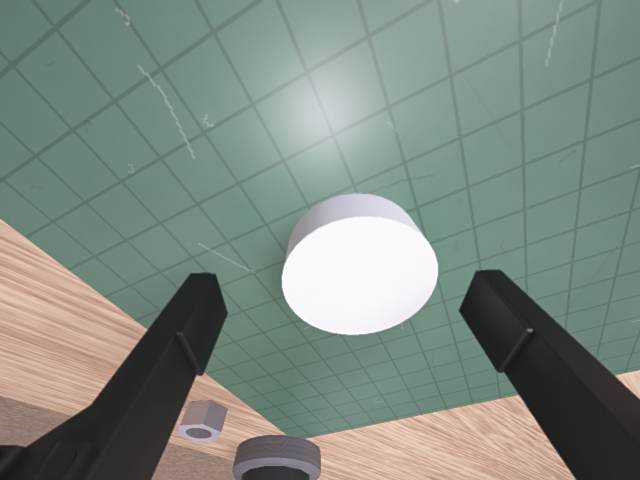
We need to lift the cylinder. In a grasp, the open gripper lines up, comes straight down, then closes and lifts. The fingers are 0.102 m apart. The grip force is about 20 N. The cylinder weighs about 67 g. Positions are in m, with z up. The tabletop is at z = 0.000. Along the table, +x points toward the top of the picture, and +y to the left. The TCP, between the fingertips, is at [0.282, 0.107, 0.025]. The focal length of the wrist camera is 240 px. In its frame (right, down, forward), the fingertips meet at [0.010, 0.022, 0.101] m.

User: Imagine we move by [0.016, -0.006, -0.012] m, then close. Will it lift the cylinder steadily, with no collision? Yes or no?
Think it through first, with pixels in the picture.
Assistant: Open fingertips: [238, 244] and [477, 242]
Their height above the table: 0.013 m
Way in: clear.
The fingers overlap it by 0.010 m from their tips.
Width at the pads: 0.064 m
Once gripped, the pads press on it about 5° from head-on.
Weight: about 67 g
Center of mass: [355, 268], 0.015 m horizontally from the middle of where it's gripped
The pads can hold that.
Answer: Yes

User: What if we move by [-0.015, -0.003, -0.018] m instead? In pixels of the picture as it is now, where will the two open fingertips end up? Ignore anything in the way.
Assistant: [246, 290] and [443, 288]

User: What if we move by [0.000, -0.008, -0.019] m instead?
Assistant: [251, 265] and [461, 263]

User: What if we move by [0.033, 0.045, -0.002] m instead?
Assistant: [77, 222] and [365, 219]
